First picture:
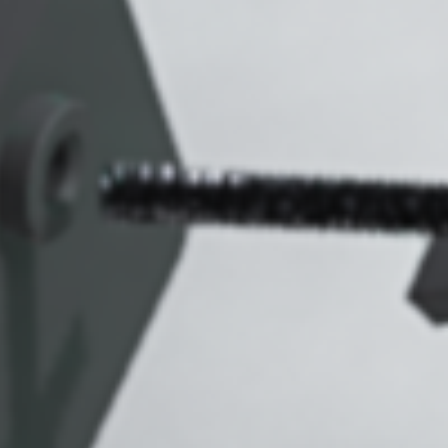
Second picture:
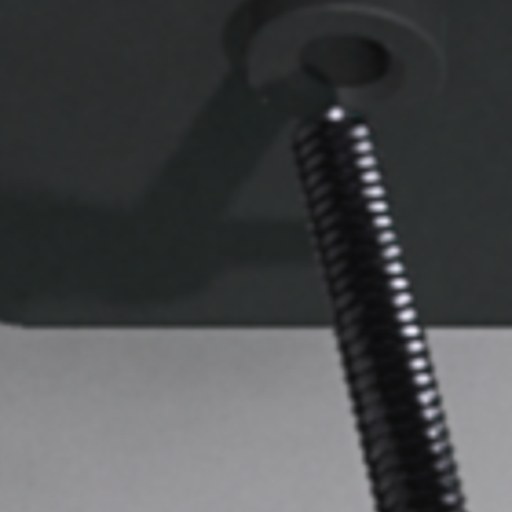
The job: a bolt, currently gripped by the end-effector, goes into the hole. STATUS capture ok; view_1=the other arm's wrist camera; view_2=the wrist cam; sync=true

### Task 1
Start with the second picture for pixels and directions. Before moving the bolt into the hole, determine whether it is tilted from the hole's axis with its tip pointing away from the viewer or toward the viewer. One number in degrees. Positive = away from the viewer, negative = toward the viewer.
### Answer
1
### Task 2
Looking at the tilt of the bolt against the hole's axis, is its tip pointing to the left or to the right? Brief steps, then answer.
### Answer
Tip at [331, 133]
30 mm back along its center line: [402, 431]
If it were straight, that would be at [324, 440]
The difference has a component of 77.7 px to the right
At about 11.85 px/mm, that's 77.7 / 11.85 = 6.6 mm
Its back end leans asin(6.6 / 30) = 13° that way, so its tip points to the left
Final answer: left
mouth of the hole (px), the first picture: [63, 173]
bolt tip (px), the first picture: [107, 192]
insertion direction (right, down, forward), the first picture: [-0.95, -0.25, 0.16]
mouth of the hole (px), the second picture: [345, 72]
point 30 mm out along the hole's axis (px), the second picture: [338, 371]
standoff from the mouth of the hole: 6.4 mm
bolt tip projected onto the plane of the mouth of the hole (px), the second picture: [333, 72]
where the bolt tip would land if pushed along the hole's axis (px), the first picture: [60, 180]
